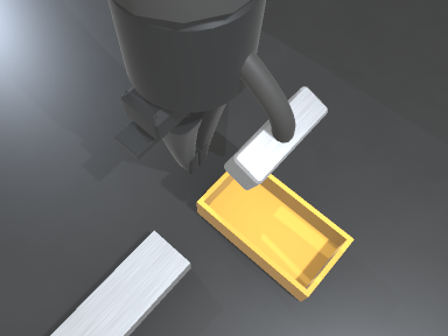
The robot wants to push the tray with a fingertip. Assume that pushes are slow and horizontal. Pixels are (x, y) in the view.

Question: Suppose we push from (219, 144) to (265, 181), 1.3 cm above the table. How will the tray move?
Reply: It slides, and turns clockwise by about 10° (seen from above).
